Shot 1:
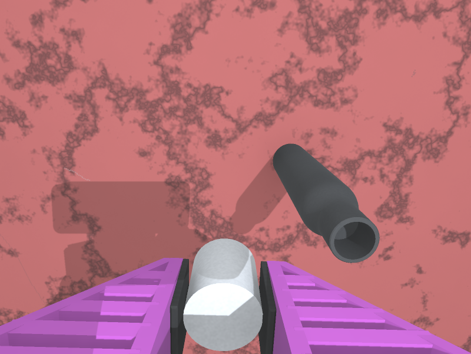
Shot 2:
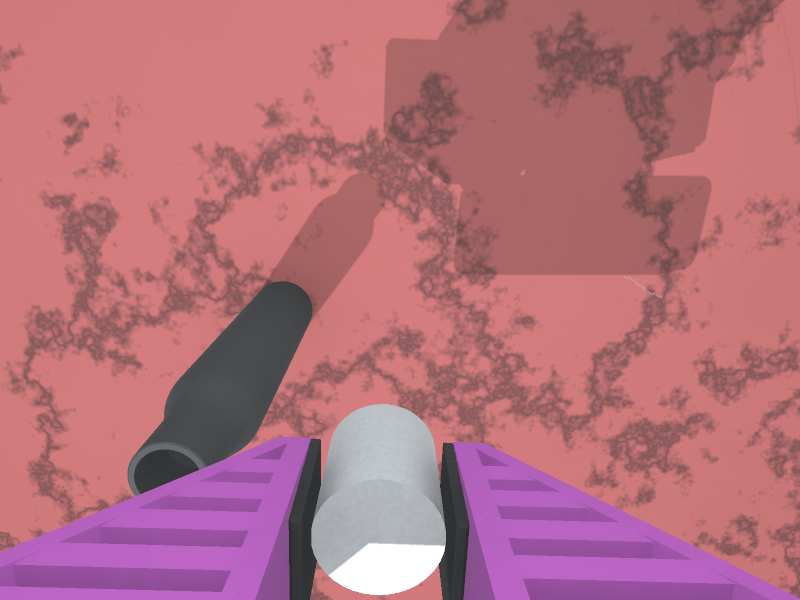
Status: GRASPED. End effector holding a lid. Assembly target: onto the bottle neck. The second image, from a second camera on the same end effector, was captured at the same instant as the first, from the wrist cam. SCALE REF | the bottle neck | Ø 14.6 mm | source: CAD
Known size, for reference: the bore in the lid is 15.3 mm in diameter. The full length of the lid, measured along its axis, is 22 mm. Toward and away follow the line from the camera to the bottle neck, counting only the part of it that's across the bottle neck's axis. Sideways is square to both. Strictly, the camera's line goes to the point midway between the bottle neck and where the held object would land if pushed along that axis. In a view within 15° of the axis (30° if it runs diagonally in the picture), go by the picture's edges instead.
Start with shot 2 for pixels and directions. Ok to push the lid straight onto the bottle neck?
No. Move the lid 3.3 cm to the left and 2.0 cm further from the camera. Then push it straight on.
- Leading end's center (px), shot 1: [224, 266]
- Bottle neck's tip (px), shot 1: [354, 240]
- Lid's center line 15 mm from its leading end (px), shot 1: [223, 298]
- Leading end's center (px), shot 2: [382, 451]
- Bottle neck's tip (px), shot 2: [168, 479]
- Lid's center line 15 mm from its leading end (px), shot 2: [379, 506]
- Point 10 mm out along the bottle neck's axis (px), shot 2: [143, 516]
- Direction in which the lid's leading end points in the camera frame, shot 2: [0.00, -0.26, 0.97]
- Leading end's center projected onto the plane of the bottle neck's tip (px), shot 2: [382, 444]
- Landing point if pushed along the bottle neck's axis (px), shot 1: [224, 262]

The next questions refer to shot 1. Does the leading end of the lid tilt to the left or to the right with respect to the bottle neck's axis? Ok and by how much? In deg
0°

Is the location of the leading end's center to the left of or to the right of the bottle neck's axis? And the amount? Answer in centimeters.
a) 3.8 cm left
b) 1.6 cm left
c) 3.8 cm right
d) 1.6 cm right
a
